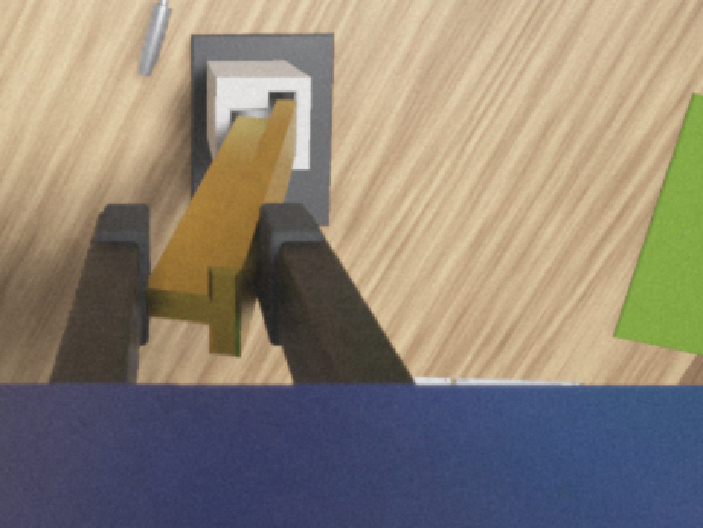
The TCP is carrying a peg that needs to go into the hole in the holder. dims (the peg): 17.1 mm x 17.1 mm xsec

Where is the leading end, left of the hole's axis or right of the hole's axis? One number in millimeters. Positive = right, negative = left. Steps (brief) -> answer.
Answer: Leading end at [267, 126], hole at [262, 124]
Gap along the axis ≈ 5.9 mm
Pushed straight in, it lands at [264, 122]
Its miss has a component of 1.9 px right
Scale that way ≈ 3.33 px/mm
Offset = 1.9 / 3.33 = 0.6 mm
=> 0.6

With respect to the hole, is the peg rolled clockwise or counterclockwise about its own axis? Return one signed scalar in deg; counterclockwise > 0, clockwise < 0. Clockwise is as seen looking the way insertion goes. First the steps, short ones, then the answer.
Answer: Across its leading end, its midline runs from [241, 124] to [293, 127]
Matched to the hole, that would run from [241, 124] to [293, 127]
So it's rolled about 0°
=> 0

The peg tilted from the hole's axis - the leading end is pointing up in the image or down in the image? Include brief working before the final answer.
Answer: Leading end at [267, 126]
50 mm back along its center line: [240, 191]
If it were straight, that would be at [295, 166]
The difference has a component of 27.8 px down in the image
At about 4.21 px/mm, that's 27.8 / 4.21 = 6.6 mm
Its rear end leans asin(6.6 / 50) = 8° that way, so its leading end points up in the image
=> Up

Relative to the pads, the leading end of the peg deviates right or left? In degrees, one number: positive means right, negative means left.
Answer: 14

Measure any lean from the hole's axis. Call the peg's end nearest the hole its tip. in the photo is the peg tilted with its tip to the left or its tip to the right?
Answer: right

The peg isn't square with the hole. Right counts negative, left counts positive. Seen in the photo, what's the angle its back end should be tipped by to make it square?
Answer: -14°

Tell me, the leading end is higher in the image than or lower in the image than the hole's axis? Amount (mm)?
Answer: Higher, 0.5 mm

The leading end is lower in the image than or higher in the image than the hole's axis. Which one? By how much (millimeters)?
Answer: Higher, 0.5 mm
